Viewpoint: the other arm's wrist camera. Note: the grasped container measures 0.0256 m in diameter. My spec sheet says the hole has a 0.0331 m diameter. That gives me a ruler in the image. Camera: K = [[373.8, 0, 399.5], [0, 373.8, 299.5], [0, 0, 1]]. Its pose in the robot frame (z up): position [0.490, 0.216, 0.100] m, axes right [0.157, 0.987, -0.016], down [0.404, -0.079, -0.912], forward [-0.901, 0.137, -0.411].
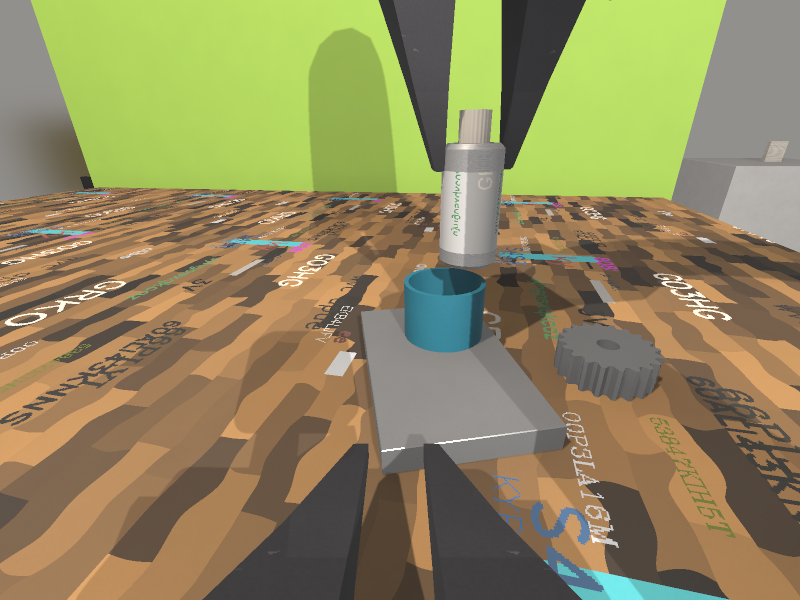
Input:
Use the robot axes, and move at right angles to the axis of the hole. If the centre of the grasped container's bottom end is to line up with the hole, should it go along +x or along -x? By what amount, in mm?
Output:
4 mm +x
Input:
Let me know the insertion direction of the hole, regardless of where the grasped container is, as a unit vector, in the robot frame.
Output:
[0.00, 0.00, -1.00]
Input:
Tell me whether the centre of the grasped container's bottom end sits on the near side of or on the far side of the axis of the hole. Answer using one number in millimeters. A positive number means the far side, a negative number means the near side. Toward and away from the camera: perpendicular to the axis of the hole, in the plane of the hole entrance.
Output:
8
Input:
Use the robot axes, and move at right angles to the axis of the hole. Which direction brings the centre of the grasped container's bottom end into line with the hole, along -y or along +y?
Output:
-y
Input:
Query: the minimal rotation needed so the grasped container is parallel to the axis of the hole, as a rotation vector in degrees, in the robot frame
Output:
[0, 0, 0]
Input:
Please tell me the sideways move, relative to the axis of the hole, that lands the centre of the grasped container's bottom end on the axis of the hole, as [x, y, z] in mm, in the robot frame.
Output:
[4.3, -11.5, 0.0]
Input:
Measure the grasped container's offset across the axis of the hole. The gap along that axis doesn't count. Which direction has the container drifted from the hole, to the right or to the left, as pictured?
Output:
It has drifted to the right.
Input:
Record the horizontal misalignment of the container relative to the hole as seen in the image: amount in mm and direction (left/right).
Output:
10 mm right
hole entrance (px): (444, 280)
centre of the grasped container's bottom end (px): (466, 261)
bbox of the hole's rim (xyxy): [408, 268, 481, 295]
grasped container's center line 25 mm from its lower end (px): (470, 207)
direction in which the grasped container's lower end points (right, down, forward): [0.02, 0.91, 0.41]
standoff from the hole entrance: 7 mm
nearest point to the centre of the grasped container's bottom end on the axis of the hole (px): (445, 266)
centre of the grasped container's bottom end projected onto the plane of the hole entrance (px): (465, 275)
